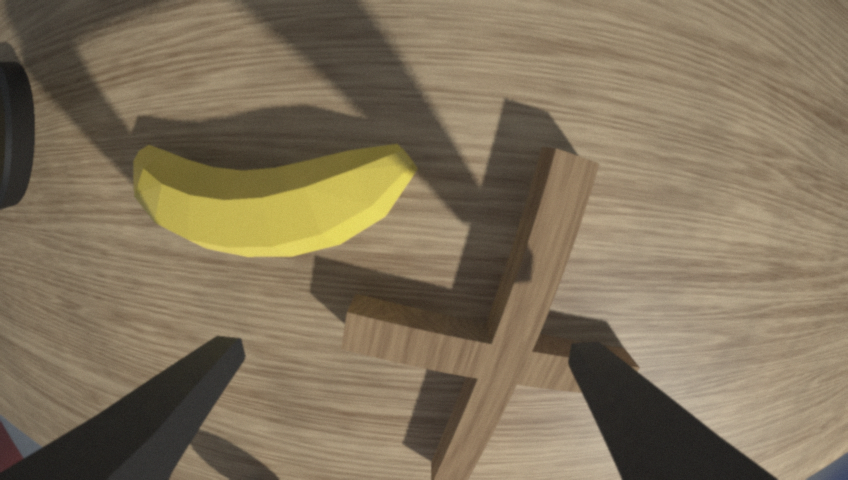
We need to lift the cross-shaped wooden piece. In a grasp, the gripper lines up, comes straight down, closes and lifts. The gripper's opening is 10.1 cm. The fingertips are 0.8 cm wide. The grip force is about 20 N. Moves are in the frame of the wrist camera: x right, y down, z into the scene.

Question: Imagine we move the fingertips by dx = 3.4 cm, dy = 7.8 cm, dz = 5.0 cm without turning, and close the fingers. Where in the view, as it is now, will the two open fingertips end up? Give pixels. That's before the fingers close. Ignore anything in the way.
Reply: [376, 471] and [579, 462]

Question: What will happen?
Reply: It's held firmly, and lifts cleanly.

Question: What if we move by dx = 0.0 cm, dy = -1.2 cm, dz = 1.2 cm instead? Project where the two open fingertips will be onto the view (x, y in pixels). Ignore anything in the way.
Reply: [256, 305] and [558, 308]

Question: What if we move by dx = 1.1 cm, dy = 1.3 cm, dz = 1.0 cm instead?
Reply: [288, 379] and [585, 379]

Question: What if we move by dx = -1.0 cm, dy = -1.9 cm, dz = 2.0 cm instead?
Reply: [240, 279] and [522, 283]

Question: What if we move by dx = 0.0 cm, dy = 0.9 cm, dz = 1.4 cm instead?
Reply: [263, 360] and [552, 365]

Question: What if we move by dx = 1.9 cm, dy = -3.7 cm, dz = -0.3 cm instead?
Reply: [291, 228] and [634, 230]
